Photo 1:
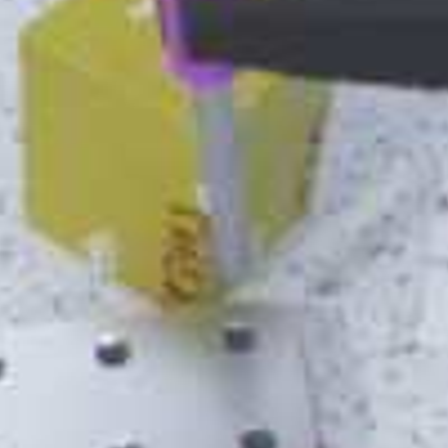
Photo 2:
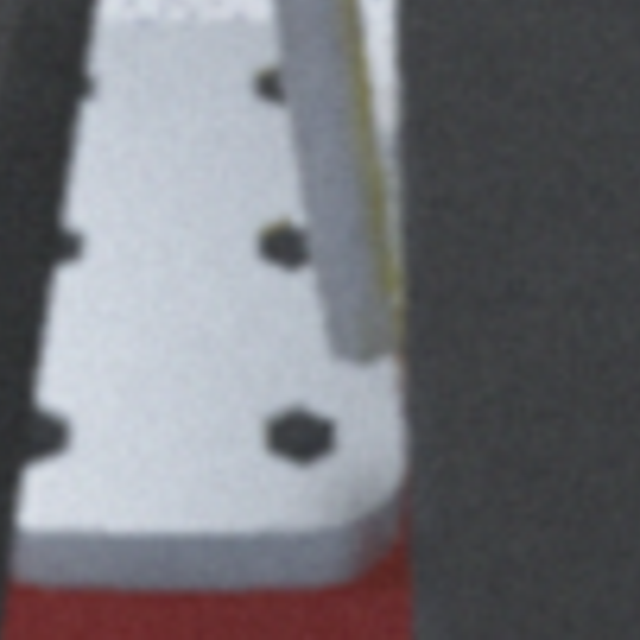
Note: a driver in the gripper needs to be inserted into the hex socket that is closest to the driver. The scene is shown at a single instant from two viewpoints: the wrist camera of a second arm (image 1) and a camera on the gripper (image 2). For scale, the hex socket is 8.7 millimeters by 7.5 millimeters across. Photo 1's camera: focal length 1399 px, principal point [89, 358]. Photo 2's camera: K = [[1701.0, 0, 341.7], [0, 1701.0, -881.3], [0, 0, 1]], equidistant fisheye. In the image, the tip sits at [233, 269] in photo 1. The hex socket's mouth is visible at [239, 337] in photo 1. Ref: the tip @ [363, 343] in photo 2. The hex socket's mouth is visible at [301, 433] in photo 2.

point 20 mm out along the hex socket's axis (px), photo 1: [239, 283]
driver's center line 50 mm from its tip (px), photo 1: [217, 128]
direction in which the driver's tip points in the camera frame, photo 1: [0.15, 0.50, 0.85]
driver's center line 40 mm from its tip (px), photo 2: [325, 69]
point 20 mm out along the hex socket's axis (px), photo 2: [298, 332]
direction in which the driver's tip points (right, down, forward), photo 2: [0.09, 0.99, 0.14]
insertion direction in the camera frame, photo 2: [0.00, 0.98, 0.21]
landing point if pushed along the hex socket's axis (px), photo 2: [362, 428]
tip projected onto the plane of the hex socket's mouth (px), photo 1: [233, 315]
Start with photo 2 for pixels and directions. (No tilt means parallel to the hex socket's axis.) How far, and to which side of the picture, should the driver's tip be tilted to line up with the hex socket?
5° to the left
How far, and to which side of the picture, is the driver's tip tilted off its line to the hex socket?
5° to the right
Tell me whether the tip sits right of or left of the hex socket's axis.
right
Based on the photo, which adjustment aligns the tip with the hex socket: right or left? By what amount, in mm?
left, 6.6 mm
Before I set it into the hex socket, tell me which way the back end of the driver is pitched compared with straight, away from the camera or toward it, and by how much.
Away from the camera by 4°
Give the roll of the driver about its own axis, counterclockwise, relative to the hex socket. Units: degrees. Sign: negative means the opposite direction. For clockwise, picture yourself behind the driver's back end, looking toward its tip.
-3
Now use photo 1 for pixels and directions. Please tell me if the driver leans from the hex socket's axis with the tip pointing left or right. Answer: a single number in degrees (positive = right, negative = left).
4
